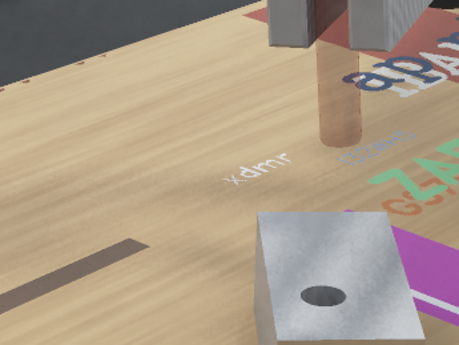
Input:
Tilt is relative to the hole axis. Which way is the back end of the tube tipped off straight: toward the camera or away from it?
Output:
The back end is tipped away from the camera.
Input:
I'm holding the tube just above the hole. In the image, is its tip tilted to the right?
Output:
Yes
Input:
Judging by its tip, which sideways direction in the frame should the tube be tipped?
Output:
Left
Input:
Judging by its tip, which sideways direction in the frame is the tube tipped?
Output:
Right
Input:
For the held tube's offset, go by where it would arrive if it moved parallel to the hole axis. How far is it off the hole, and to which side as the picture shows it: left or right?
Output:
2.0 mm to the right
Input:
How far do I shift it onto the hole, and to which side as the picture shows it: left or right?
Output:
2.0 mm to the left
